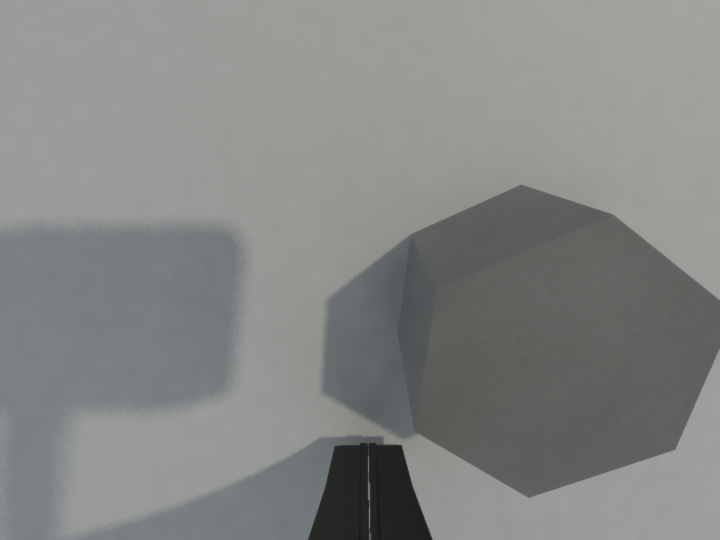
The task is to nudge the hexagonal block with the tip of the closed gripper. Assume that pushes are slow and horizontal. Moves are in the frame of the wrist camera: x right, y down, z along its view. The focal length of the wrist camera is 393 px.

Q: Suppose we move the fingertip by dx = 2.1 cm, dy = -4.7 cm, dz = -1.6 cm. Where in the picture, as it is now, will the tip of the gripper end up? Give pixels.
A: [468, 274]

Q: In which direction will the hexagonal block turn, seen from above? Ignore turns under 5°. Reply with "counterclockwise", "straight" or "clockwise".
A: clockwise
